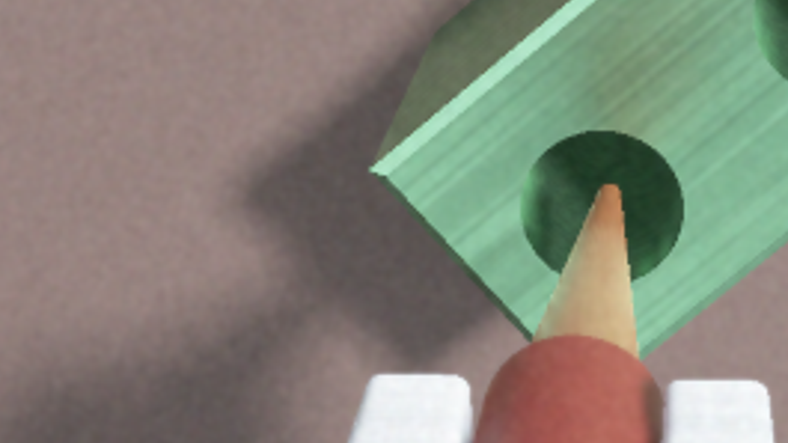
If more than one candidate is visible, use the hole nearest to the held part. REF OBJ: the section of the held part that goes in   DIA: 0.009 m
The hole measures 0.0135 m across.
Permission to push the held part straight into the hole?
Yes. It's lined up and straight, so push it straight in.
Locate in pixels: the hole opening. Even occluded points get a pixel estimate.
(602, 208)
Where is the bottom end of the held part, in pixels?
(609, 194)
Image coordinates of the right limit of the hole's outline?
(683, 221)
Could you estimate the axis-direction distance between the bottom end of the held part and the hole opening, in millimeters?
0.2 mm
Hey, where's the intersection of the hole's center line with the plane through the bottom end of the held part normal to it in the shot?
(601, 209)
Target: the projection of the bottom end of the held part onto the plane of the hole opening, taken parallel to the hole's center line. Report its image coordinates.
(609, 193)
